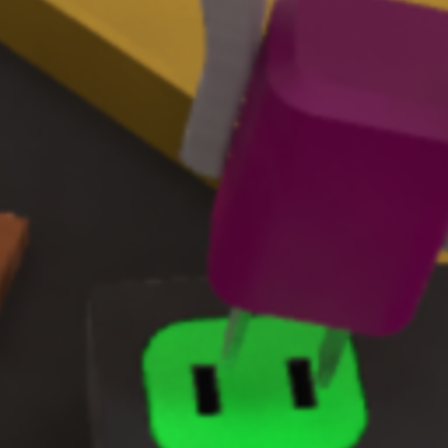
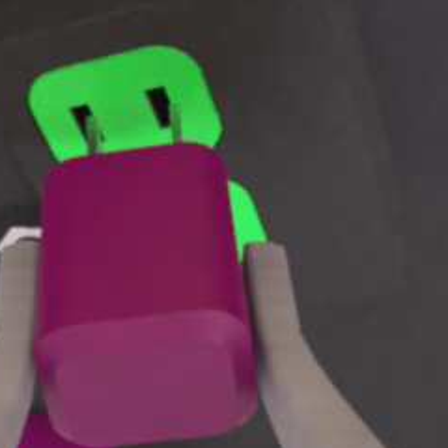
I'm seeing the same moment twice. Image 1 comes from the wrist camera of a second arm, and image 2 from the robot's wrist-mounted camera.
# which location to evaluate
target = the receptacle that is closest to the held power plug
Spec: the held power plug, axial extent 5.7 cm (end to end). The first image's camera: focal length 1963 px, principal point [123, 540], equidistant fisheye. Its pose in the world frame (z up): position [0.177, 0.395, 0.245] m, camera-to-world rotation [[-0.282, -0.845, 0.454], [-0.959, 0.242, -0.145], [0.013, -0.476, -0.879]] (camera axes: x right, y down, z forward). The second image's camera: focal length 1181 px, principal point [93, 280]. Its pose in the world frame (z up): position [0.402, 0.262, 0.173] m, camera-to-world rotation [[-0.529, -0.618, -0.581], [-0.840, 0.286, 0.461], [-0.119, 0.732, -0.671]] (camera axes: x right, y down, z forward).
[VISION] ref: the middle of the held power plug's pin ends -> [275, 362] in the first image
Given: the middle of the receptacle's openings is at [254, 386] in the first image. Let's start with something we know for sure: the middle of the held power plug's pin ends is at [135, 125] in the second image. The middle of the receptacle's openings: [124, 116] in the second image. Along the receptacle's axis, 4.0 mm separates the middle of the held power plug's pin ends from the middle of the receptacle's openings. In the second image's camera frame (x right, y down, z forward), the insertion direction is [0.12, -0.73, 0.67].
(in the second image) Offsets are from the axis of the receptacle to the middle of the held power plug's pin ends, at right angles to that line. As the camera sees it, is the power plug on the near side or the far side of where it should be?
the near side
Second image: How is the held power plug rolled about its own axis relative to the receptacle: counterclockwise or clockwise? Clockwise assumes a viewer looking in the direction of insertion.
clockwise
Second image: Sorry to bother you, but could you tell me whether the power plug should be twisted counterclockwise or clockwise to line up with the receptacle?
Counterclockwise
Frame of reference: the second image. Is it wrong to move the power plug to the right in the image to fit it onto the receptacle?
Yes
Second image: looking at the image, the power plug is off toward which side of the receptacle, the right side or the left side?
the right side
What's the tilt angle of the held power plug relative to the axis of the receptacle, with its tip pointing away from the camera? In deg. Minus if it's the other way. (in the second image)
+7
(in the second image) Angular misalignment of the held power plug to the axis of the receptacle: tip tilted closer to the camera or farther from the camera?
farther
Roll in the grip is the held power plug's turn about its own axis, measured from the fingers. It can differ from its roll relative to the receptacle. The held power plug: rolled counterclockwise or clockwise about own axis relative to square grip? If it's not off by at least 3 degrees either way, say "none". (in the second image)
counterclockwise
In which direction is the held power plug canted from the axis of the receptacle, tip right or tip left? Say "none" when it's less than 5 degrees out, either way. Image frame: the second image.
left
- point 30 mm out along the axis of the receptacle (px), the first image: [271, 249]
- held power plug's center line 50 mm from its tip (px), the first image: [371, 92]
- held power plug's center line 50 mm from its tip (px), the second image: [146, 353]
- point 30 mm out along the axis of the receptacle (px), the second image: [102, 252]
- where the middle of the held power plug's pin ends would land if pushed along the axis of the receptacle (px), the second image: [138, 109]
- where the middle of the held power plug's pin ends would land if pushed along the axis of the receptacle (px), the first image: [273, 379]
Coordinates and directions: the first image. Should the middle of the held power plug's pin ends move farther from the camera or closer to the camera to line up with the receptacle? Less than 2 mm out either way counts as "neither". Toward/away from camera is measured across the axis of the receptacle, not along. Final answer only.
neither
